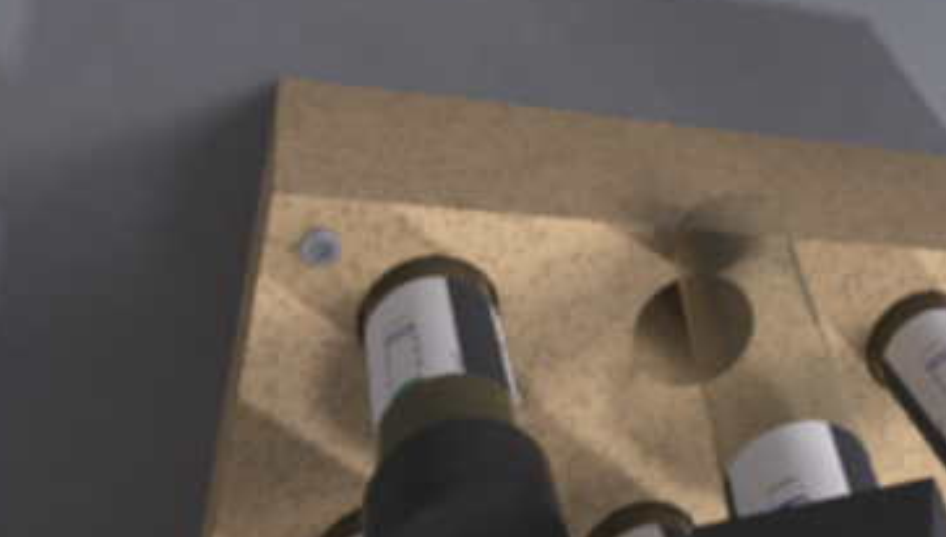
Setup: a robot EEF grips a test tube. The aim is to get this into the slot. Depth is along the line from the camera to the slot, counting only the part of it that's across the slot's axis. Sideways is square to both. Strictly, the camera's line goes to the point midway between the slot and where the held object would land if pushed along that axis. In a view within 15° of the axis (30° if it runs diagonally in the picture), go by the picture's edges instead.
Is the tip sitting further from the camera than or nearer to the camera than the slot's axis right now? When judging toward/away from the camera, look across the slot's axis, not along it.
Nearer
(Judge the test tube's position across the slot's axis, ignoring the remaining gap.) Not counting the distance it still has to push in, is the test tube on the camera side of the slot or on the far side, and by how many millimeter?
On the camera side, 9.9 mm.
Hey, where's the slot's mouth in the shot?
(694, 330)
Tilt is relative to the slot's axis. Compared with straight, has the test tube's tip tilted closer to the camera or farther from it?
Closer to the camera.
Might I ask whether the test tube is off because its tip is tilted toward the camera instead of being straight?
Yes
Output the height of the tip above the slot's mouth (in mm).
2.2
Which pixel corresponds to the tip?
(730, 238)
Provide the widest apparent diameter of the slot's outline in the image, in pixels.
129
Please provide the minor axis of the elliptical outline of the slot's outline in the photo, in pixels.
105
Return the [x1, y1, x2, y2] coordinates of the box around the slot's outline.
[632, 273, 753, 386]
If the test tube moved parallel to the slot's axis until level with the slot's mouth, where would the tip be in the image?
(725, 231)
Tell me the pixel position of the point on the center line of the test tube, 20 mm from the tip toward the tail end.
(759, 344)
